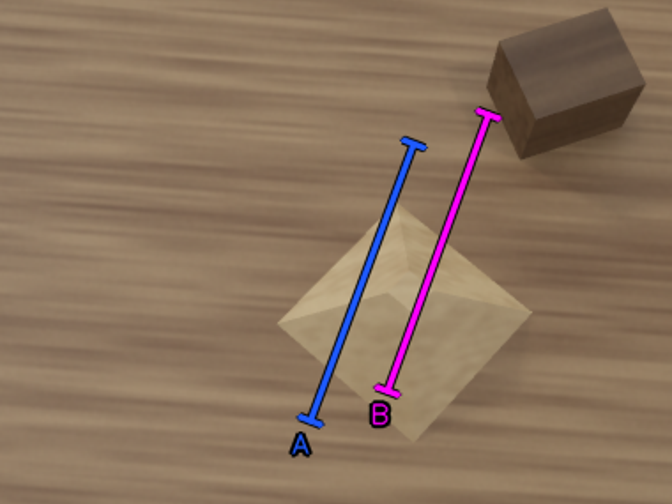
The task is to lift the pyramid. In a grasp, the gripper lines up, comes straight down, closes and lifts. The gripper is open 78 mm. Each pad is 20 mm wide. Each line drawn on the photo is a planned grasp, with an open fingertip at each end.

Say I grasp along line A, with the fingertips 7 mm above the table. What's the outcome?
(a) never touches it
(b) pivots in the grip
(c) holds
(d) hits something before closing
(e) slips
e
